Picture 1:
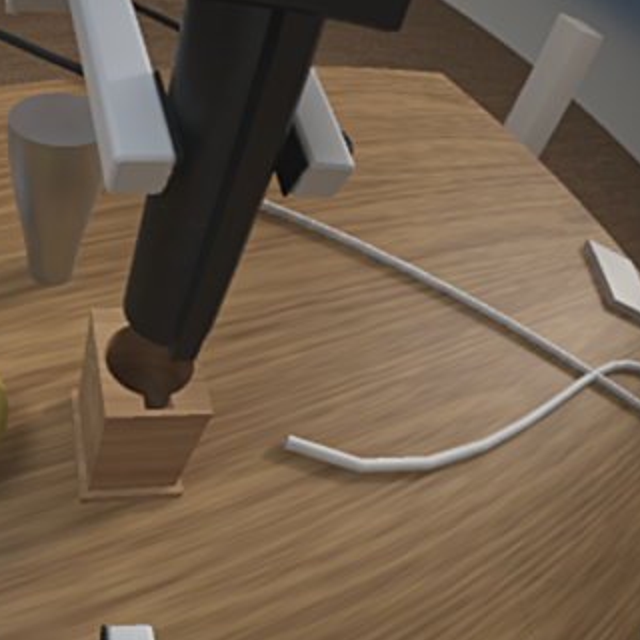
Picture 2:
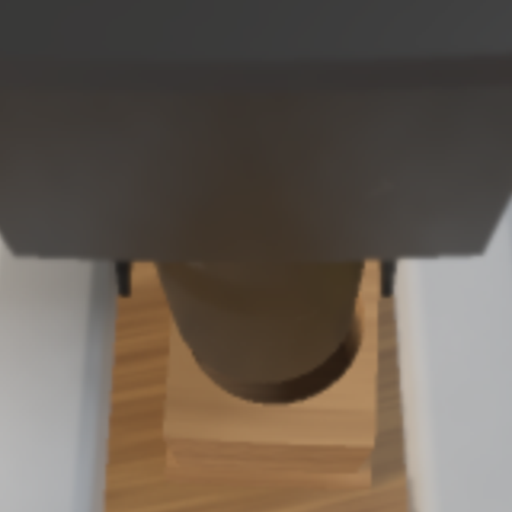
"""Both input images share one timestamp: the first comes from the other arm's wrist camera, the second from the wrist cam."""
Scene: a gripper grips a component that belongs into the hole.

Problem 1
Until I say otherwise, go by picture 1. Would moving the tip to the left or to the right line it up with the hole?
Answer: Left
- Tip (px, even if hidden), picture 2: (263,297)
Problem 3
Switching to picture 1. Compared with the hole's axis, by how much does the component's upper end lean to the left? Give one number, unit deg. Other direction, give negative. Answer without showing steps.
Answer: -0.7
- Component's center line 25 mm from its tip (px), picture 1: (196,221)
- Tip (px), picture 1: (168,312)
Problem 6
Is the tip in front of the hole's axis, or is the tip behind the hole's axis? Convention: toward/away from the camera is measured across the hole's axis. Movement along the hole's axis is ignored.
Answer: Behind
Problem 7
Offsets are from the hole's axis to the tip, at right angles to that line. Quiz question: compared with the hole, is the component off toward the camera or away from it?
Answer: Away from it
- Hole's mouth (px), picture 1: (149,358)
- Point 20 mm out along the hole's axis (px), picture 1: (167,299)
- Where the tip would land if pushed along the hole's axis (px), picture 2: (263,323)
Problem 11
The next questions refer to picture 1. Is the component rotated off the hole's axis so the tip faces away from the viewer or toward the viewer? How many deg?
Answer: 0.0°
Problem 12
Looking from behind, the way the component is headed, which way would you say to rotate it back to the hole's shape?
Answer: Clockwise.
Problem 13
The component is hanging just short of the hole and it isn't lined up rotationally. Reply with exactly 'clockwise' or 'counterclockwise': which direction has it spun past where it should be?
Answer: counterclockwise
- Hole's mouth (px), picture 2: (274,320)
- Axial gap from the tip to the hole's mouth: 15.5 mm
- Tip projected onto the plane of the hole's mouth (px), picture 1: (155,356)
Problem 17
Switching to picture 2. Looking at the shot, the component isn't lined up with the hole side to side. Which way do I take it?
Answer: Right
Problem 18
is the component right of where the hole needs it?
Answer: no
